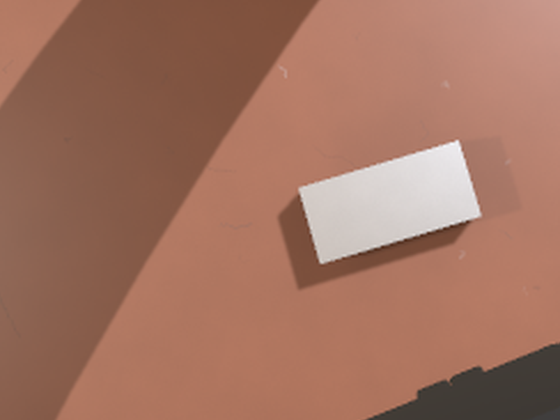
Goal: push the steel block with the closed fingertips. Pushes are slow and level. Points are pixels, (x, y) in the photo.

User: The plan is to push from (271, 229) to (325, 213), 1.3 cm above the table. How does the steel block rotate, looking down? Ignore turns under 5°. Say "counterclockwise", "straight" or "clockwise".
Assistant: straight
